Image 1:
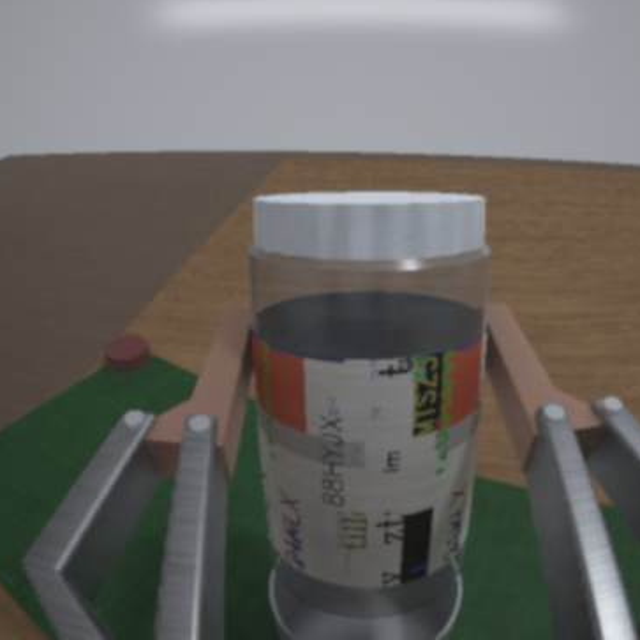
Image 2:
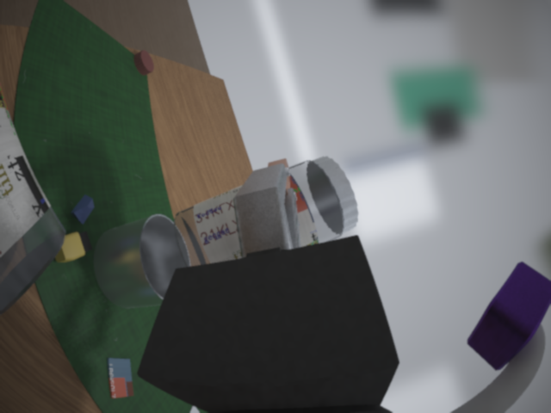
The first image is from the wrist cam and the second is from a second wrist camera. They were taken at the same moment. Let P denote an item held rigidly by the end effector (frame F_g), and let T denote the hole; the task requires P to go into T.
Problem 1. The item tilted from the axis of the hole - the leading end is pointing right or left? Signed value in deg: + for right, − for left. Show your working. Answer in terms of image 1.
Leading end at [367, 553]
50 mm back along its center line: [368, 435]
If it were straight, that would be at [371, 460]
The difference has a component of 3.5 px left
At about 3.42 px/mm, that's 3.5 / 3.42 = 1.0 mm
Its rear end leans asin(1.0 / 50) = 1° that way, so its leading end points right
Final answer: +1
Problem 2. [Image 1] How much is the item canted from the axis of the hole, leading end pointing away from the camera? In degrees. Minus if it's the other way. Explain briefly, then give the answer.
If it were straight, the item would be seen about 33° from end-on
It's seen about 47° from end-on
Its rear end leans 47 - 33 = 14° away from the camera, so its leading end points toward the camera
Final answer: -14
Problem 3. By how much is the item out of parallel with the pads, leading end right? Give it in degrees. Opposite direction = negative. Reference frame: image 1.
0
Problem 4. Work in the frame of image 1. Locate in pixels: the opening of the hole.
[365, 583]
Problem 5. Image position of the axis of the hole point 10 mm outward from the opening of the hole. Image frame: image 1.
[366, 571]
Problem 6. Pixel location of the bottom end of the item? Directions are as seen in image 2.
[193, 252]
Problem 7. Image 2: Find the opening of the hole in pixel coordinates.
[168, 258]
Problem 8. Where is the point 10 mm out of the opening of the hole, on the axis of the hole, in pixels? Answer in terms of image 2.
[178, 255]
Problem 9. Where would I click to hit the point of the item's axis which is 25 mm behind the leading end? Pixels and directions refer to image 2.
[222, 240]
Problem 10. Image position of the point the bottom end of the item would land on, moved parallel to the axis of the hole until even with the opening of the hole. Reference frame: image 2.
[168, 258]
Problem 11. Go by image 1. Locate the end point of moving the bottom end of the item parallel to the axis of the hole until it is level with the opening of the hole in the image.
[366, 583]
